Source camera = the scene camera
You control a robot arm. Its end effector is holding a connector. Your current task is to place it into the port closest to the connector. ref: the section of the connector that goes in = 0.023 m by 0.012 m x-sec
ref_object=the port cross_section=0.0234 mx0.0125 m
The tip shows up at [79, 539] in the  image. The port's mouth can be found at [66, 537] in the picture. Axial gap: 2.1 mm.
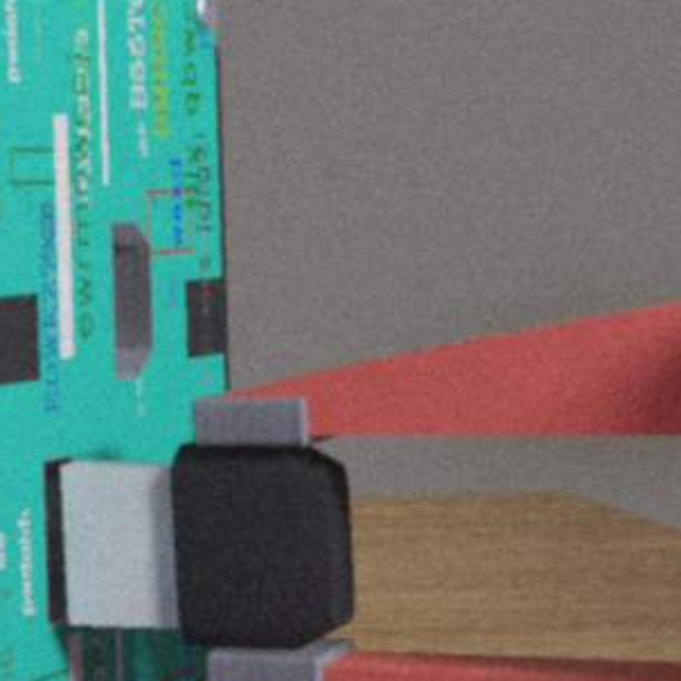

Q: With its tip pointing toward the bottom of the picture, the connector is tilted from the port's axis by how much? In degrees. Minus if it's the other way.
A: 2.6

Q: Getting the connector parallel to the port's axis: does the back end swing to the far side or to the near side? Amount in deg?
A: Near side, 5.8°

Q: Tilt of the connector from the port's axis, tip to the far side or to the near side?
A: Near side

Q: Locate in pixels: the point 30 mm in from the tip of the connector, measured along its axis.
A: [277, 543]

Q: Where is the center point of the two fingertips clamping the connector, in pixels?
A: [219, 542]

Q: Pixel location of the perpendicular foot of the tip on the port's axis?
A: [79, 538]

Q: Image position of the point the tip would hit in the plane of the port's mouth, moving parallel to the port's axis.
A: [66, 538]
